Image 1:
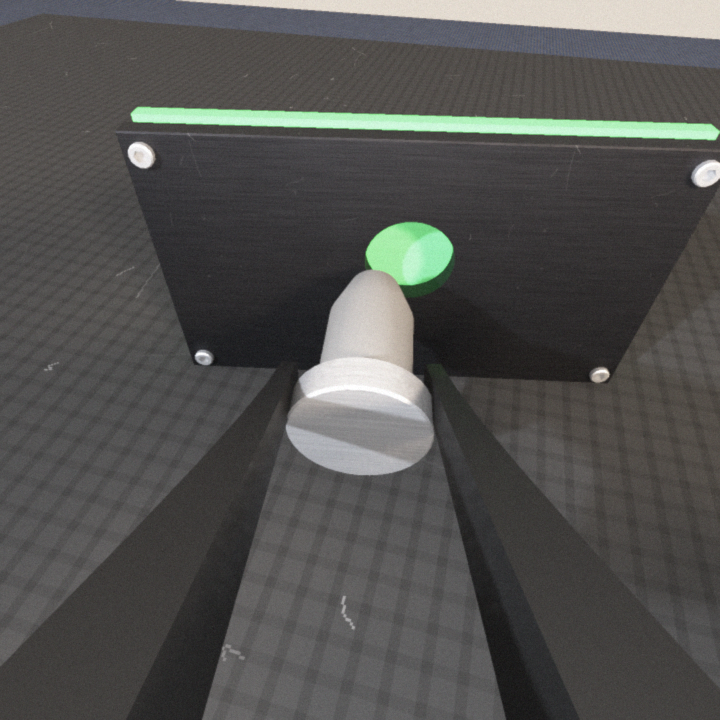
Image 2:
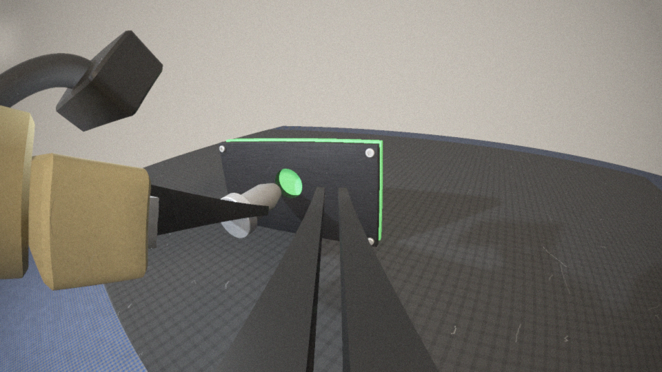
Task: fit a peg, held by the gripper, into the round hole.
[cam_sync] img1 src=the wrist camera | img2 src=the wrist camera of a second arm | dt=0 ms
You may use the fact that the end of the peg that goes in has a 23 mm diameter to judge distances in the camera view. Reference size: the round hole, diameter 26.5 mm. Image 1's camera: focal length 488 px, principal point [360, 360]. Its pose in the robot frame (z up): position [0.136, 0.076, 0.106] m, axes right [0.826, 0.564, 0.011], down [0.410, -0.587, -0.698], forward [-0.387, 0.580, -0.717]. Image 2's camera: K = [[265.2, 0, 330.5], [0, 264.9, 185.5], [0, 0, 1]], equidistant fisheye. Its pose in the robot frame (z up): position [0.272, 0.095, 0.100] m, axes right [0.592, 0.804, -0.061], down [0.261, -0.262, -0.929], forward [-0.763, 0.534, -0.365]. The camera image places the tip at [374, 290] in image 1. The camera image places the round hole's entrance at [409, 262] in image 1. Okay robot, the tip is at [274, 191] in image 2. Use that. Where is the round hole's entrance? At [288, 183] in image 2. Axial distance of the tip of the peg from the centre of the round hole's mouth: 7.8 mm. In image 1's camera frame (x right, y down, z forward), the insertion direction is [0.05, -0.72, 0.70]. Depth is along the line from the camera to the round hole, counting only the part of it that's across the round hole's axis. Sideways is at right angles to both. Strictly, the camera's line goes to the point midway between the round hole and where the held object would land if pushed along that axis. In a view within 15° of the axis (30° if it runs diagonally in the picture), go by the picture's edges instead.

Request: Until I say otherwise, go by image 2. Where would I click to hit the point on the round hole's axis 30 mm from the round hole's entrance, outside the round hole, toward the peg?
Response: [268, 197]
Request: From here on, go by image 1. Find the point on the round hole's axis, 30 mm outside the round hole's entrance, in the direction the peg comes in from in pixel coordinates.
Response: [411, 330]
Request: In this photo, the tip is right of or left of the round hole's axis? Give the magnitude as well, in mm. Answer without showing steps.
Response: 10.2 mm left
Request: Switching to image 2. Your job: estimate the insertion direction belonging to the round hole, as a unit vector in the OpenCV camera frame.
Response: [0.38, -0.36, 0.85]
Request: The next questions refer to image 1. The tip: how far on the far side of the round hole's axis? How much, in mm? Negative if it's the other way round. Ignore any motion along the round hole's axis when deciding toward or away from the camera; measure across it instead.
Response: 4.3
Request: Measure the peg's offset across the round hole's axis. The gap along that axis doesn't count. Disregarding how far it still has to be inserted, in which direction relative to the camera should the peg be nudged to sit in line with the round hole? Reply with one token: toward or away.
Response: toward
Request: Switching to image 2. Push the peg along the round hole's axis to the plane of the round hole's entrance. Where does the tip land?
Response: [279, 187]
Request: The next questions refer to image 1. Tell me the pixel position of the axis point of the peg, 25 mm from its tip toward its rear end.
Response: [368, 349]
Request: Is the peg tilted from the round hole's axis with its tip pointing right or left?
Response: right
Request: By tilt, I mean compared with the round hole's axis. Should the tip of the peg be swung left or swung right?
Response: It should be swung left.
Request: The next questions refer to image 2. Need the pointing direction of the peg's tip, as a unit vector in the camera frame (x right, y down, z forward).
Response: [0.41, -0.35, 0.84]
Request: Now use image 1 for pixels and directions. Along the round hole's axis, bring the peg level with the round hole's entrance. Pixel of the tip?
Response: [375, 274]
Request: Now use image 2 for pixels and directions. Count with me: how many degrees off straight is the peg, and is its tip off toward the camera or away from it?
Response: 2 degrees, toward the camera.
